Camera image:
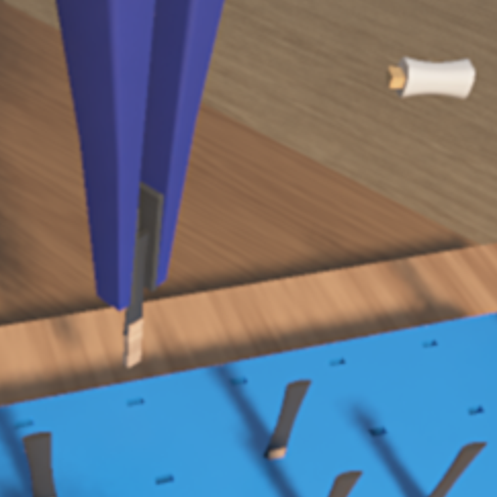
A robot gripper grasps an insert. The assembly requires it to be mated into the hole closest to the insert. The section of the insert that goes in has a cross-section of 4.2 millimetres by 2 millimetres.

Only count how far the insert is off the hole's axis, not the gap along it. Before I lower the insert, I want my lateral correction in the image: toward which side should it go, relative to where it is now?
The right.

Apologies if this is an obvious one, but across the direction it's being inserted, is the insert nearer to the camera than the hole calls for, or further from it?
further
